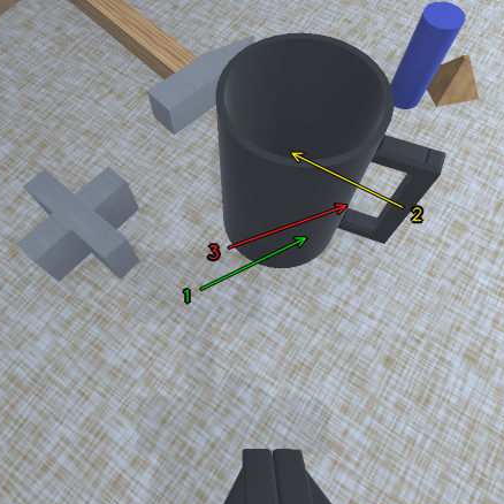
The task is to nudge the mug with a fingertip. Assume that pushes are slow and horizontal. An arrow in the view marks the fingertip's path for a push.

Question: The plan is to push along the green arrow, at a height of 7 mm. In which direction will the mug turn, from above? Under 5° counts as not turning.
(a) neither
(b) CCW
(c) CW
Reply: b
